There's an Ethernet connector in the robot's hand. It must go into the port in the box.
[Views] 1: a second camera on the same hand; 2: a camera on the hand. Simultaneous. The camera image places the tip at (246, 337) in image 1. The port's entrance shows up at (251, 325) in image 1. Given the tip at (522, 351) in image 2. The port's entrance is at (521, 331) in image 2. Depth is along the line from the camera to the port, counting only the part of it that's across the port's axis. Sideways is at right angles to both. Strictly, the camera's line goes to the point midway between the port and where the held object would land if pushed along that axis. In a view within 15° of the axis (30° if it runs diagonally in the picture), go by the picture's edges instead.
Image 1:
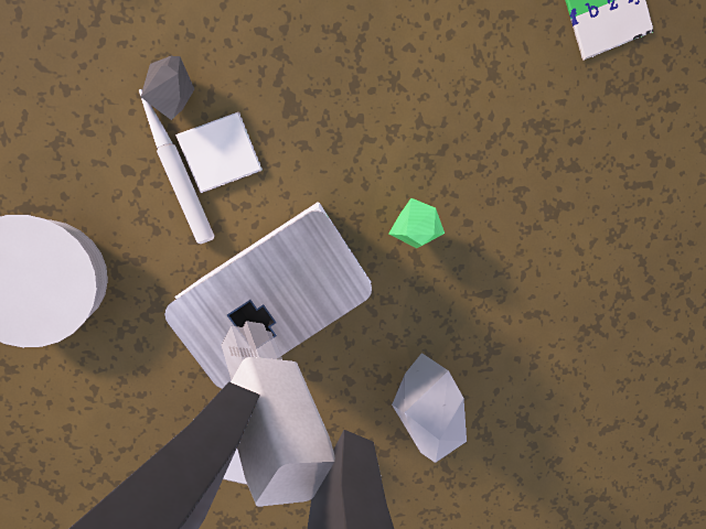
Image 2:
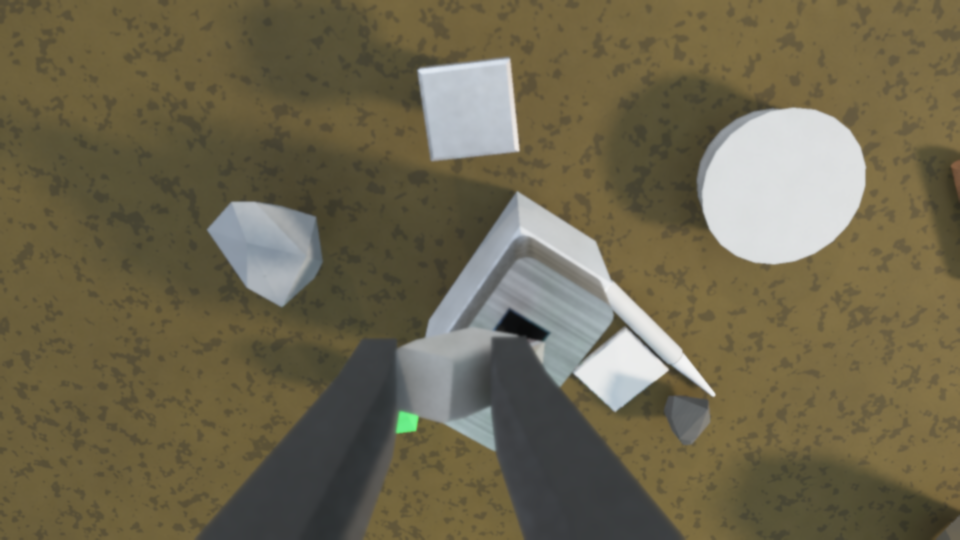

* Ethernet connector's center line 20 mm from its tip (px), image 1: (266, 393)
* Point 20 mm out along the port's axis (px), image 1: (241, 347)
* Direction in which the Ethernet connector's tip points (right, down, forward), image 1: [-0.41, -0.56, 0.72]
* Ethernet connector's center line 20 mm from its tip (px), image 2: (482, 364)
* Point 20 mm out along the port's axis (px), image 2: (523, 369)
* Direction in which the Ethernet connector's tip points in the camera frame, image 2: [0.50, -0.05, 0.87]
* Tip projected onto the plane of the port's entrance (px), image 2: (521, 331)
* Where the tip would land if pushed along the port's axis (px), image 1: (251, 326)
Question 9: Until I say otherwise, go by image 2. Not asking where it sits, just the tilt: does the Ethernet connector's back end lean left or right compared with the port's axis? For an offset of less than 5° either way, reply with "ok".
Left
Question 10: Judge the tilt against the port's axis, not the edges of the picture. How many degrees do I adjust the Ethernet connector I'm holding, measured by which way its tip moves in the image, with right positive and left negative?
-27°
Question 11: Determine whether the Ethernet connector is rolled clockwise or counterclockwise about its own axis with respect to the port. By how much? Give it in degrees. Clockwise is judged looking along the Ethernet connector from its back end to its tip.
33° counterclockwise
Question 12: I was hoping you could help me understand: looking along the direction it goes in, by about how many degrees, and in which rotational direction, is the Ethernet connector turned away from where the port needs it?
33° counterclockwise
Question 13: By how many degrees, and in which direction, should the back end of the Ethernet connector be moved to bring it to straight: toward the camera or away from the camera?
20°, away from the camera
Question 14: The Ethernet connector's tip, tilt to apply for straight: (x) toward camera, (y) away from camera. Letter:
x
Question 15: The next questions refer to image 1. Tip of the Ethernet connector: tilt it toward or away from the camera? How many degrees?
Away, 18°
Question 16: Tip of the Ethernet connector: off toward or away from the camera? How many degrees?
Toward, 18°
